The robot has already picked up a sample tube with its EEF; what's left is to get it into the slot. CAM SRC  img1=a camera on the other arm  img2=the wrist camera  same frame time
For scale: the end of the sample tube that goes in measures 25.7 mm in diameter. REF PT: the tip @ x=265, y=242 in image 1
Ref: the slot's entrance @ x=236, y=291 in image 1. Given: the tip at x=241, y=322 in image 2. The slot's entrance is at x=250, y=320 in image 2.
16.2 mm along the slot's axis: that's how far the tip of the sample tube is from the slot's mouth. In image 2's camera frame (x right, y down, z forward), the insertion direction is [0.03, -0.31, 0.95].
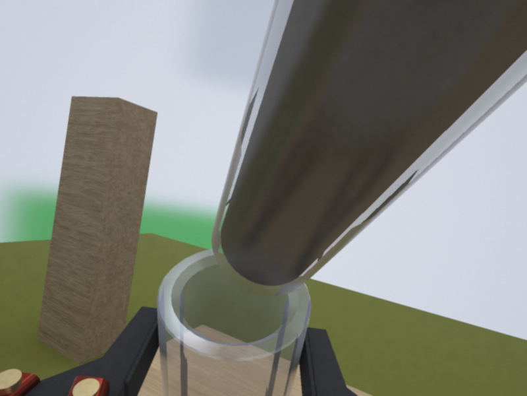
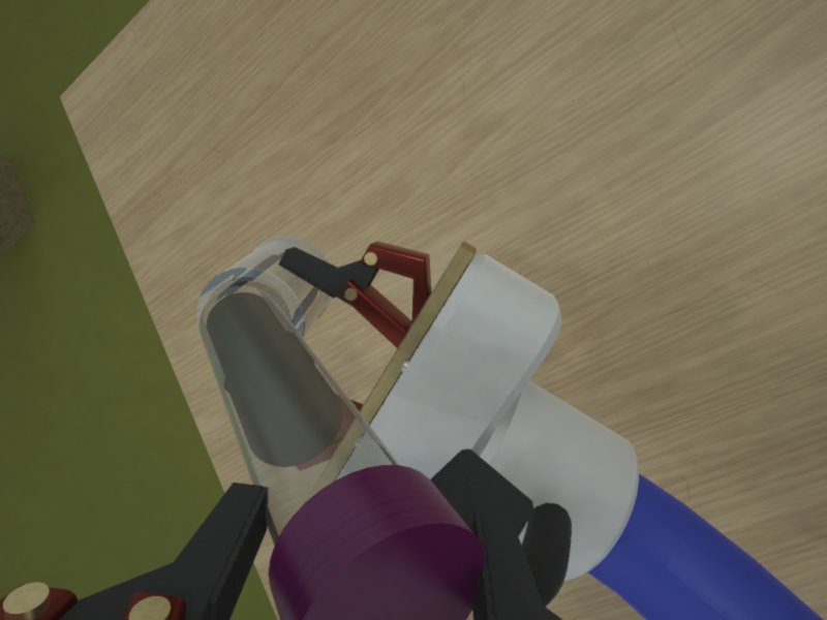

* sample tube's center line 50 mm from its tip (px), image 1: x=378, y=56
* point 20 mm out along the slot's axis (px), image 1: x=242, y=226
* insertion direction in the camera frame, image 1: [-0.11, 0.88, 0.46]
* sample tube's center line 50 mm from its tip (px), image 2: x=281, y=396
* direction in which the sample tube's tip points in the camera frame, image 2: [-0.47, -0.35, 0.81]
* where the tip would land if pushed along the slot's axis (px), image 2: x=256, y=307
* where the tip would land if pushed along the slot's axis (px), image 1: x=258, y=293

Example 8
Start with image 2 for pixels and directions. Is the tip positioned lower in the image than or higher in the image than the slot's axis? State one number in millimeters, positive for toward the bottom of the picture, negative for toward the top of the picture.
-5.1

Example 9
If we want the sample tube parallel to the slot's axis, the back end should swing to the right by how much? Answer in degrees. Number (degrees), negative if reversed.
-30

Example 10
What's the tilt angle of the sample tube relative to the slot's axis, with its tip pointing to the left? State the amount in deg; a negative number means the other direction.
30

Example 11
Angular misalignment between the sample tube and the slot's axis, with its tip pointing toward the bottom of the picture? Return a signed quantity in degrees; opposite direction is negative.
-4

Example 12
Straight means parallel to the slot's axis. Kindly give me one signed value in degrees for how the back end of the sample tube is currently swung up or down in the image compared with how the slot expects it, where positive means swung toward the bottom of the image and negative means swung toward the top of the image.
+4°
